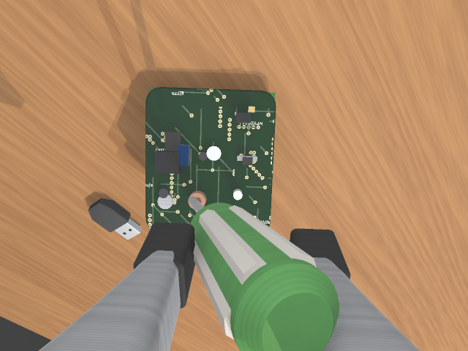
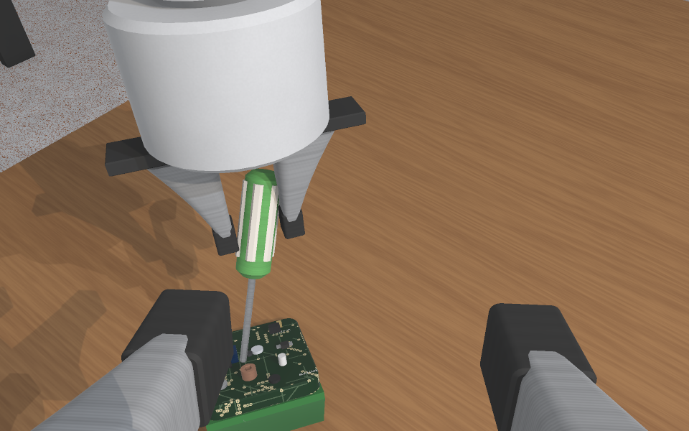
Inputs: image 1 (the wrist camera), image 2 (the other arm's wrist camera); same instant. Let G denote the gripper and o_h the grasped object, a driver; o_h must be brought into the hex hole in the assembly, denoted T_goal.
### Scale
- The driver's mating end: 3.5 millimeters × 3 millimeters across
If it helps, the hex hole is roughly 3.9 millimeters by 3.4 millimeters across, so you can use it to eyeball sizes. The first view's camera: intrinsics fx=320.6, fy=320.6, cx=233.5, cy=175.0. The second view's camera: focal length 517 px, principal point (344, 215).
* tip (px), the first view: (191, 199)
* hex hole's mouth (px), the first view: (196, 201)
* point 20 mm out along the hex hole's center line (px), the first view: (191, 212)
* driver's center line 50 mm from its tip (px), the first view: (218, 231)
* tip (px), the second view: (242, 361)
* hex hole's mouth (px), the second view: (247, 367)
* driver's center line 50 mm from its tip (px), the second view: (253, 269)
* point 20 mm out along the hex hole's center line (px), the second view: (241, 334)
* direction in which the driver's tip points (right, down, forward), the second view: [-0.15, 0.96, 0.24]
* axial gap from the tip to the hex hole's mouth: 0.37 cm
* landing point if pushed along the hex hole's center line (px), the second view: (244, 367)
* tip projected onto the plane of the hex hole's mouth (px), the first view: (192, 197)

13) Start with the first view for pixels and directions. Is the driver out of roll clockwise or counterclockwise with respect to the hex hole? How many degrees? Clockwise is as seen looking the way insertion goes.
Can't tell exactly from this view: probably between 5° clockwise and 26° counterclockwise. I'd look again from closer, or from another side.

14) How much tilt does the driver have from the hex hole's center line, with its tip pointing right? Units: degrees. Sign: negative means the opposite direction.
-16

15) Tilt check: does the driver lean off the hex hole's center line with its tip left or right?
left

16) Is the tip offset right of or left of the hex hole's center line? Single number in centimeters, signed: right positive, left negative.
-0.17

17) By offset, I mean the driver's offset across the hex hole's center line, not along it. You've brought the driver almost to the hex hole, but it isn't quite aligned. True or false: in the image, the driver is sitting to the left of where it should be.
True

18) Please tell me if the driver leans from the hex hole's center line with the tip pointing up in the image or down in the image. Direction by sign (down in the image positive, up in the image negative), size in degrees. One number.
1

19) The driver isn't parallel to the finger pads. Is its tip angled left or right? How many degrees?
left, 18°

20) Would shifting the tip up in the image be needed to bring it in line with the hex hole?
no

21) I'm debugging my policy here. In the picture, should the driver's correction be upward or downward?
Downward

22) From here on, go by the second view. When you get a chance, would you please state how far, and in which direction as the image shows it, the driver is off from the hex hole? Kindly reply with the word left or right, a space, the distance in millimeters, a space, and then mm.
left 1.8 mm

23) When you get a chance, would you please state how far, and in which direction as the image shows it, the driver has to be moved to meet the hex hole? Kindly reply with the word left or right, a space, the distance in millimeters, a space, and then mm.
right 1.8 mm
